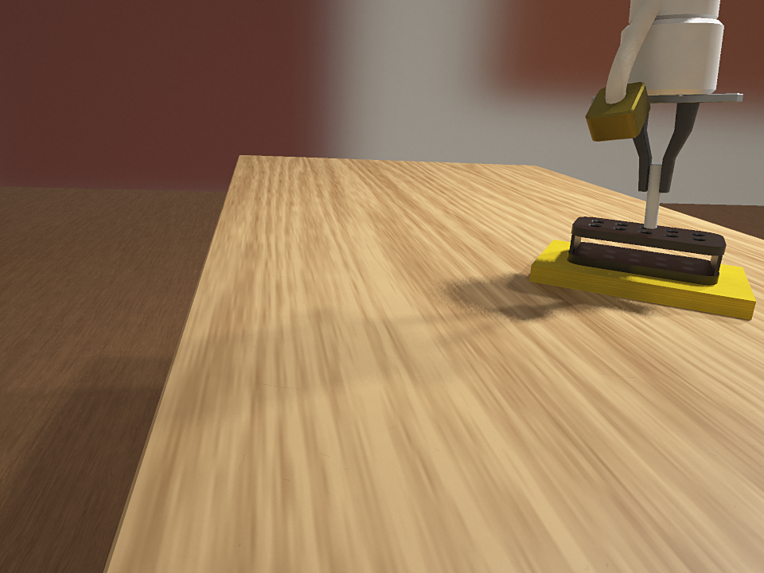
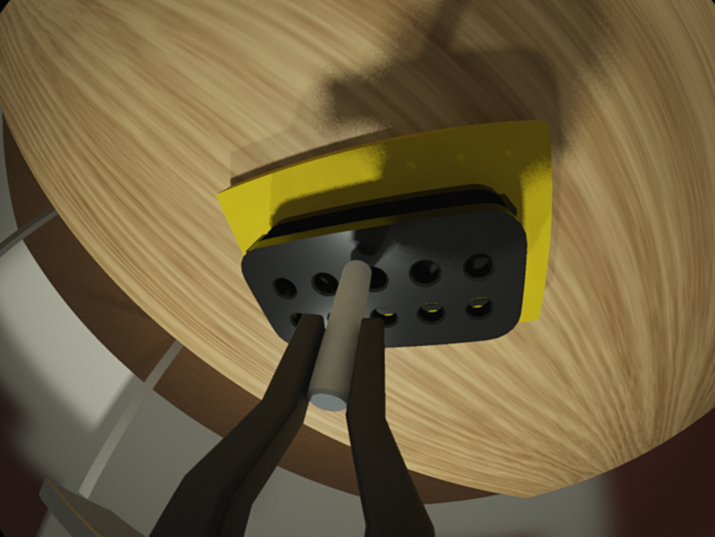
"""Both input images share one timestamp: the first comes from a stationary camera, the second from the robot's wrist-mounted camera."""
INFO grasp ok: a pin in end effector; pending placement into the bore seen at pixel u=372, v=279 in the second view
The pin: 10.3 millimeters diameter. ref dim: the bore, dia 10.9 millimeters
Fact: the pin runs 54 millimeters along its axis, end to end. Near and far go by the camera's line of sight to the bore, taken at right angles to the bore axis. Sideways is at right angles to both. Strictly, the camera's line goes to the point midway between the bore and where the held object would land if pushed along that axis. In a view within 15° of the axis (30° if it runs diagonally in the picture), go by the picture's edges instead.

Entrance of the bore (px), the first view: (645, 232)
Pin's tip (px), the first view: (650, 228)
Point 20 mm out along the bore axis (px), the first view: (650, 209)
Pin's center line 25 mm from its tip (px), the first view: (653, 198)
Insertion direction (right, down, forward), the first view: [-0.06, 0.95, 0.31]
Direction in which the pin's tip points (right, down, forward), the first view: [0.01, 0.96, 0.27]
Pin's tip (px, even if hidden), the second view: (357, 270)
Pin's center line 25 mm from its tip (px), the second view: (347, 317)
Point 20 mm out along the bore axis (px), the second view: (363, 313)
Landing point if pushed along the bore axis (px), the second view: (360, 262)
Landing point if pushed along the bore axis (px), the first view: (648, 234)

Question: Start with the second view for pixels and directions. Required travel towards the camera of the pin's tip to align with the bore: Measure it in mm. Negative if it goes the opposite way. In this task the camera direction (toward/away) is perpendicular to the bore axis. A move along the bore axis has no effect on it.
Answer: -6.0

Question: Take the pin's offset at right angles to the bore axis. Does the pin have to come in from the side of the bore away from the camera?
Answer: No

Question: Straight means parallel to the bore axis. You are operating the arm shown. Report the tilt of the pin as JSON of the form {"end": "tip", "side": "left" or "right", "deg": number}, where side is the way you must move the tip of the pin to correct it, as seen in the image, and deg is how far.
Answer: {"end": "tip", "side": "right", "deg": 4}

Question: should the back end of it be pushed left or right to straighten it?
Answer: left

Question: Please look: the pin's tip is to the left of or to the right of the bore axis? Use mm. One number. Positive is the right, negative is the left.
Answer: -6.6

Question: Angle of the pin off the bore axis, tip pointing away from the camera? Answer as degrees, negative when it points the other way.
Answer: 1

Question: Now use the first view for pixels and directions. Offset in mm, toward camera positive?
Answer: 8.4 mm

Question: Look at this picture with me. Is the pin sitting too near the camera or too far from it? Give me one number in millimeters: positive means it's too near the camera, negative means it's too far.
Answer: +8.4 mm
